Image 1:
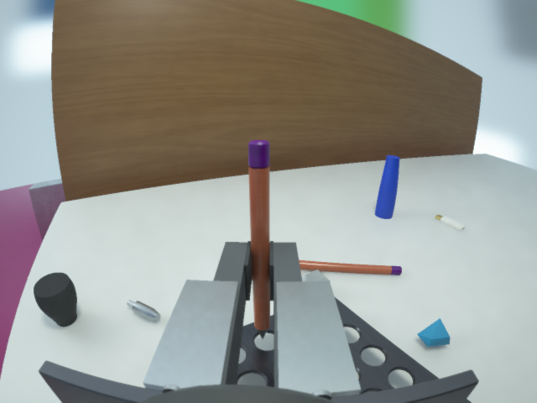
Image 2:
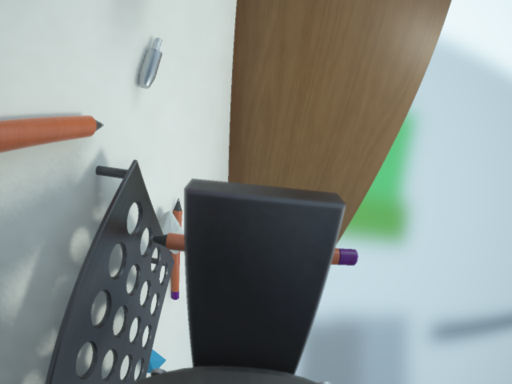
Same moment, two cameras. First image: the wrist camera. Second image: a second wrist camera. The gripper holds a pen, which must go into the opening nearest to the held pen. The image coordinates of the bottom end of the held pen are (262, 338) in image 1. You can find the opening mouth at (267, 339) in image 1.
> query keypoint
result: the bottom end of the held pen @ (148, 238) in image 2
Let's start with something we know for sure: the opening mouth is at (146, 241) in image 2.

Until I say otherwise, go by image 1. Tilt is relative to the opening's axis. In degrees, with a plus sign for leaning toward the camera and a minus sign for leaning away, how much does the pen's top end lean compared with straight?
-3°

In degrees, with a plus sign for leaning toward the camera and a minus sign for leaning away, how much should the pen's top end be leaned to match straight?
+3°

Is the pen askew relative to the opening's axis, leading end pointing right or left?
Right

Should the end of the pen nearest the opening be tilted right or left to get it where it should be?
left
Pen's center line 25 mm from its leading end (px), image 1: (261, 310)
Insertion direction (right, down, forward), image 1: [-0.03, 0.93, 0.37]
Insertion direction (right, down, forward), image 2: [-0.99, -0.14, 0.00]
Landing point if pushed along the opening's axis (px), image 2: (146, 237)
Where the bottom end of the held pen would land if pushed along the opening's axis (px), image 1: (262, 339)

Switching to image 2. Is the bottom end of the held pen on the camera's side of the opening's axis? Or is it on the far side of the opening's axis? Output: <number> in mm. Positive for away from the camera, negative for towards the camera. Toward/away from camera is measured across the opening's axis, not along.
-2
